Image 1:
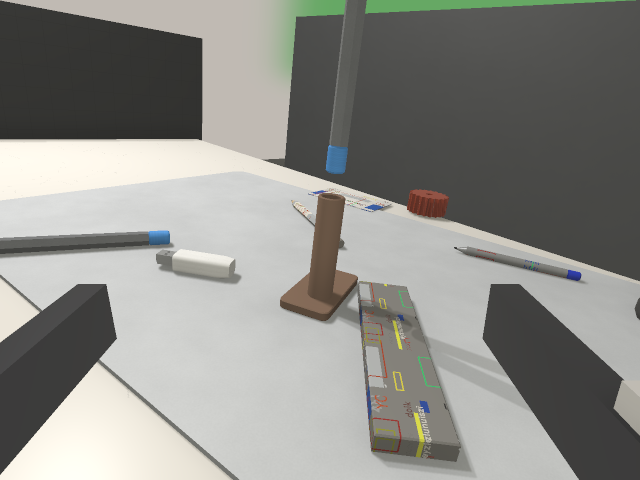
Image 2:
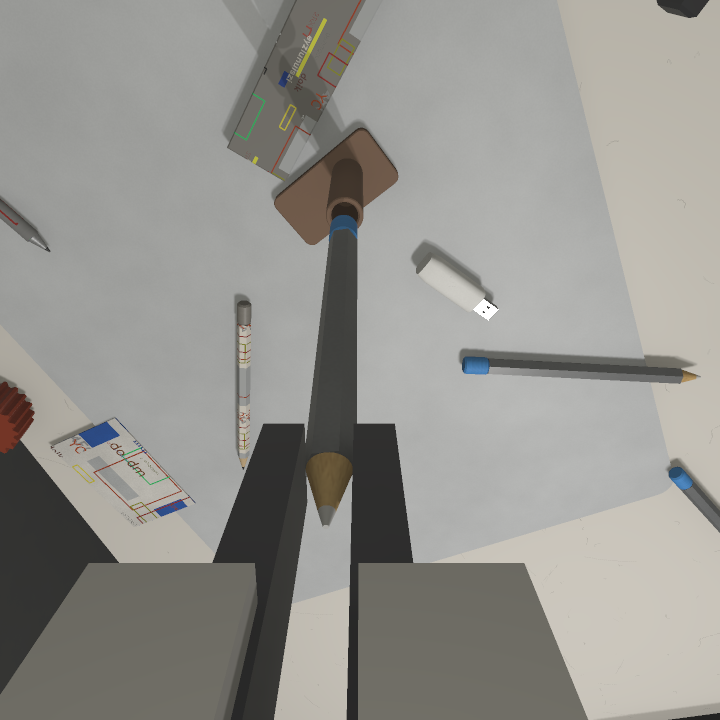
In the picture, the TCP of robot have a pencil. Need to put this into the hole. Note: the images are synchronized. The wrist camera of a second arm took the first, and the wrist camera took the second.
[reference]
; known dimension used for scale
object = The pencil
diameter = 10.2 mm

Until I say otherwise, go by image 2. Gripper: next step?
It's lined up and straight, so slide it straight in.
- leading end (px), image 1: (335, 172)
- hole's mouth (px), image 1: (332, 196)
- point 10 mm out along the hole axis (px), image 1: (334, 178)
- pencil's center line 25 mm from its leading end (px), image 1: (341, 123)
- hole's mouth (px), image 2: (344, 215)
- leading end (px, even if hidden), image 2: (343, 227)
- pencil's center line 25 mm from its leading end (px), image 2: (342, 253)
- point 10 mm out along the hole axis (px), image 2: (344, 224)
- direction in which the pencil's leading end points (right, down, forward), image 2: [0.00, -0.55, 0.84]
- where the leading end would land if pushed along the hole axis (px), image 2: (344, 215)
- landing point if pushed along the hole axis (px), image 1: (332, 196)

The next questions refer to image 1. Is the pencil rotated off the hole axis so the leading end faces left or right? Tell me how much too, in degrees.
0°
